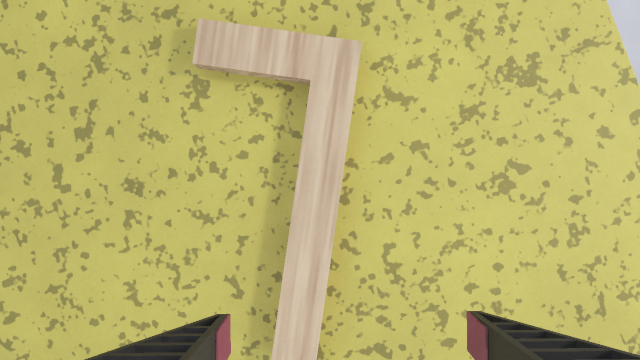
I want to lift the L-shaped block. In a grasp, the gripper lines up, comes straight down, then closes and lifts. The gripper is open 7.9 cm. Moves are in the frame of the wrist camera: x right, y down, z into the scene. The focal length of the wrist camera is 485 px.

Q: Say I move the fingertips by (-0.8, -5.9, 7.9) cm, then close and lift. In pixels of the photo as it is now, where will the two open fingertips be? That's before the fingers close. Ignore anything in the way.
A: (243, 164) and (401, 162)

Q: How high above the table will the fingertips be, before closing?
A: 0.5 cm

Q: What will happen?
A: It's held firmly, and lifts cleanly.
